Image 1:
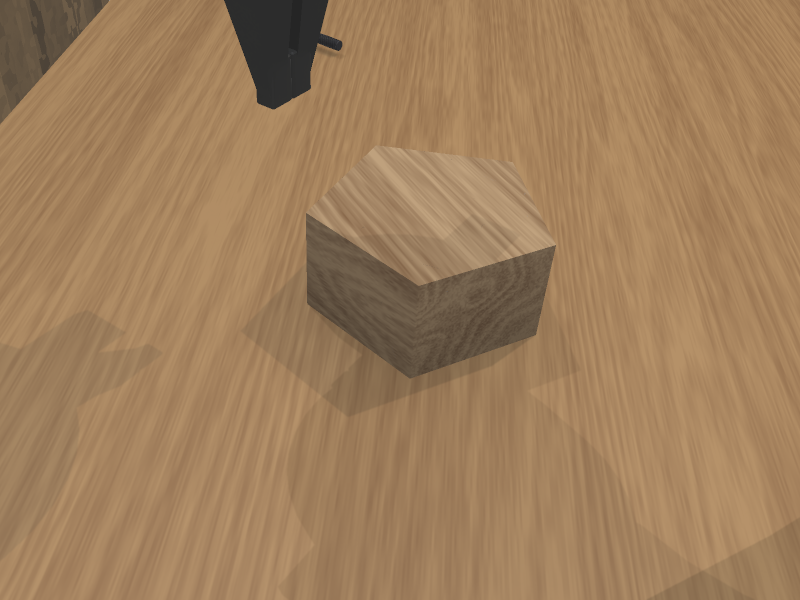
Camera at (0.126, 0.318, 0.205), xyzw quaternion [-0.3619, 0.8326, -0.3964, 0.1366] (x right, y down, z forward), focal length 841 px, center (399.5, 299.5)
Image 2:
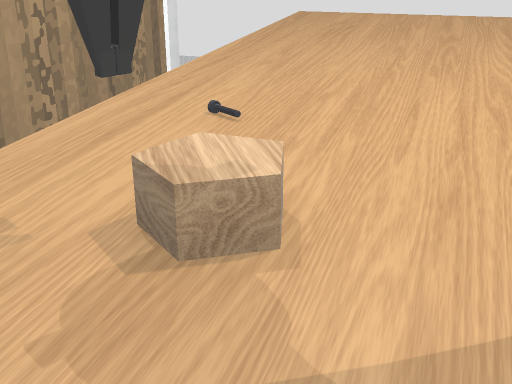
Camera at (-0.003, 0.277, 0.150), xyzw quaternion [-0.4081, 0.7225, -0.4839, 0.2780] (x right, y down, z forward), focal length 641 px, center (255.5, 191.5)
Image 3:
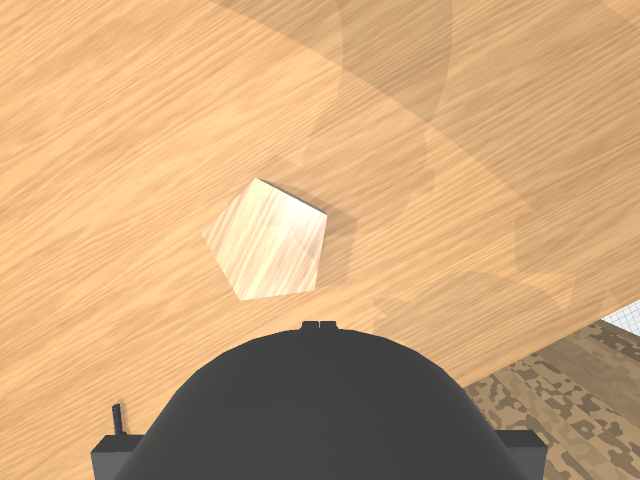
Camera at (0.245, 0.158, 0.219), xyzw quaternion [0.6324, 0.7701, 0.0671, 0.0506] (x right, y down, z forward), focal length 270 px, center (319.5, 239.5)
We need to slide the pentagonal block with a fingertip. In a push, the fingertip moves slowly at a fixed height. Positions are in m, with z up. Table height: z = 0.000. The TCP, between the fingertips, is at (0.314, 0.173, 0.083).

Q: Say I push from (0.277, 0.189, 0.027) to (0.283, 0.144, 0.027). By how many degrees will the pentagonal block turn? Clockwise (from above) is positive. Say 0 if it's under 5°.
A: 0

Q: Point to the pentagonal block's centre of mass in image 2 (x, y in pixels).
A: (215, 191)
